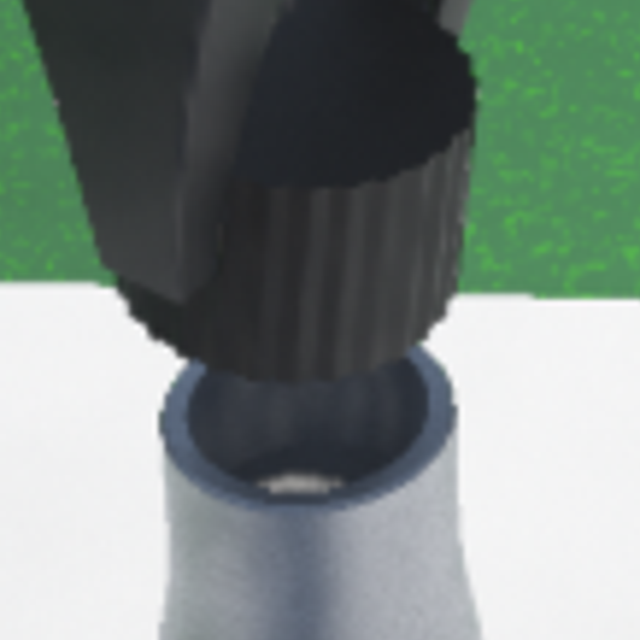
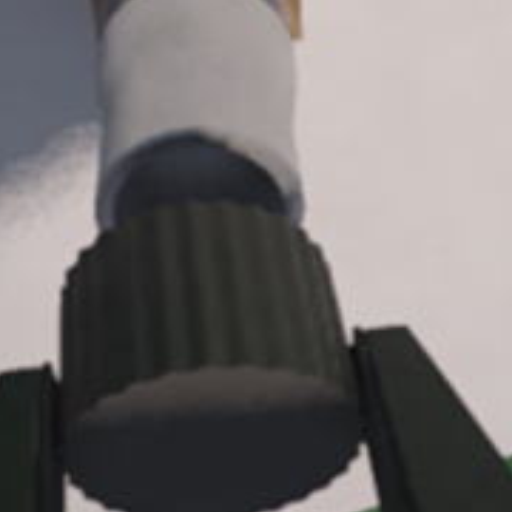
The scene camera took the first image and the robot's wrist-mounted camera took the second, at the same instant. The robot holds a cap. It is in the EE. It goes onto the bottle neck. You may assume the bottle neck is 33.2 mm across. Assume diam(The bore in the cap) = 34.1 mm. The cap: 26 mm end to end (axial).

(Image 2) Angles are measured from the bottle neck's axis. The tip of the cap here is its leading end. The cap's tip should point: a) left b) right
b
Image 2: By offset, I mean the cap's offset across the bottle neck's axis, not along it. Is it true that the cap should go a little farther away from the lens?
Yes
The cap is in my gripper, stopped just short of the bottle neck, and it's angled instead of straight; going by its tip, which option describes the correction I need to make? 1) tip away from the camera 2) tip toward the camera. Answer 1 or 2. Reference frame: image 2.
1
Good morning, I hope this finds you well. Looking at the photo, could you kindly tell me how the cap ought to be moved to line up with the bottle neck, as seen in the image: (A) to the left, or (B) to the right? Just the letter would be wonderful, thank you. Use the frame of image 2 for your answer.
B
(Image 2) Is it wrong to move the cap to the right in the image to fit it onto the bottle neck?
No
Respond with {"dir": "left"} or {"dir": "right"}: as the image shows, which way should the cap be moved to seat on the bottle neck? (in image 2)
{"dir": "right"}
